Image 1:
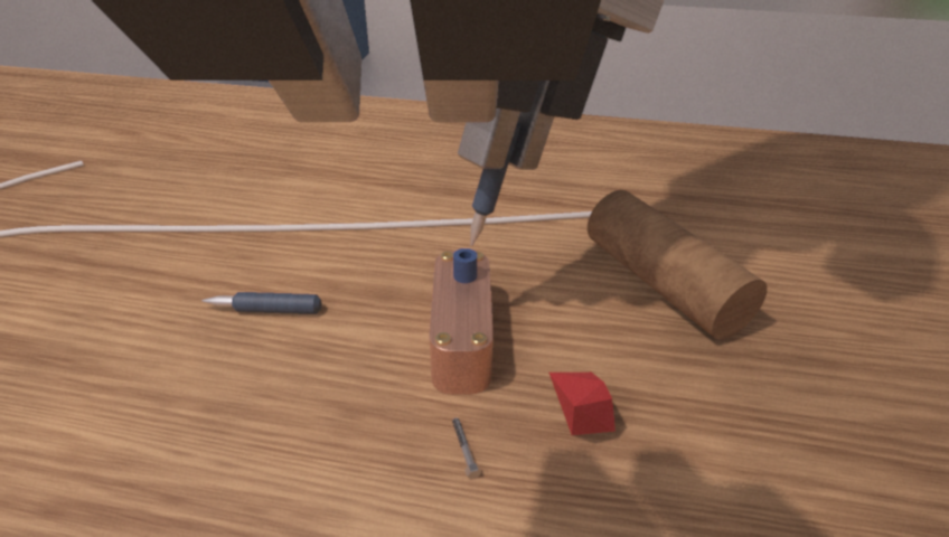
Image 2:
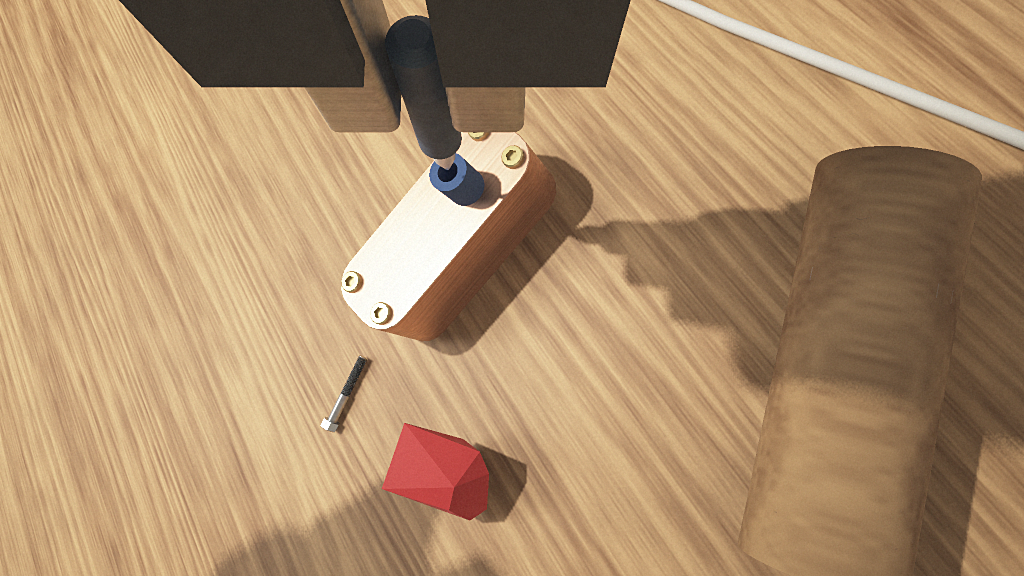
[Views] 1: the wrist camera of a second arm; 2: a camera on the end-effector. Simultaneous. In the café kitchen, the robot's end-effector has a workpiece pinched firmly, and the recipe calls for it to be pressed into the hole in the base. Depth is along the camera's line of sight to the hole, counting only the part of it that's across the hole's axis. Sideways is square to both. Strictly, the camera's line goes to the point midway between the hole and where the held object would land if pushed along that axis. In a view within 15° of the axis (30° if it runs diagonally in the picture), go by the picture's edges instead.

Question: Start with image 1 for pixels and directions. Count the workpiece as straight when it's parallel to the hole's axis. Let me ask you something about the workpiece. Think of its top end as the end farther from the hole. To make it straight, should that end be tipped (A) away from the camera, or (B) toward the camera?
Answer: B
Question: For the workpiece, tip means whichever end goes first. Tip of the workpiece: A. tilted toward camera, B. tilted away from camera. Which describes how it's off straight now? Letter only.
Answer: A
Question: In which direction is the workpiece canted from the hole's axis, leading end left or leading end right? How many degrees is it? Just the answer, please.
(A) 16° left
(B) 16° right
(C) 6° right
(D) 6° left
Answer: A
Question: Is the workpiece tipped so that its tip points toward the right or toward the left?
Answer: Its tip points toward the left.
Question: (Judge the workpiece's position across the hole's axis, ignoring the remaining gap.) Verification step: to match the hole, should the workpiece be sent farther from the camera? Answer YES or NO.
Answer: NO
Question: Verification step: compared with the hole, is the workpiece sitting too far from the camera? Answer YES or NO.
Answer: YES
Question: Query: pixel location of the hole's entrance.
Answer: (465, 255)
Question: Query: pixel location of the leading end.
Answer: (471, 245)
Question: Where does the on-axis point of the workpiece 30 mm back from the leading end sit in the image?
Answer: (492, 177)
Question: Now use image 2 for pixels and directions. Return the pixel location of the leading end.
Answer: (447, 168)
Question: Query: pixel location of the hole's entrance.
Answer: (447, 171)
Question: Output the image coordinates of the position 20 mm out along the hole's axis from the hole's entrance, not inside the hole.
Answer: (406, 137)
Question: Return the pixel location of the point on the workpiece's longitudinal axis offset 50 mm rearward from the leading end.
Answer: (416, 49)
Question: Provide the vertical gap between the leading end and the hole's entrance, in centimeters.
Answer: 0.44 cm
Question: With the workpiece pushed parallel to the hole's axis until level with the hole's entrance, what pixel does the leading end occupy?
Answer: (455, 175)
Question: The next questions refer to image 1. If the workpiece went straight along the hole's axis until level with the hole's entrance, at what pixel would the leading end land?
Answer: (471, 254)
